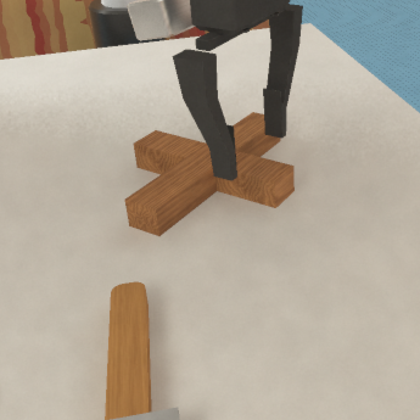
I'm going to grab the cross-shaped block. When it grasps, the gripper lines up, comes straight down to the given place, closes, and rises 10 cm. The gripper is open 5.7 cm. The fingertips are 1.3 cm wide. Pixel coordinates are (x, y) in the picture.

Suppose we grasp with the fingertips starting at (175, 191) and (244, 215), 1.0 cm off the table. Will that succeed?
No
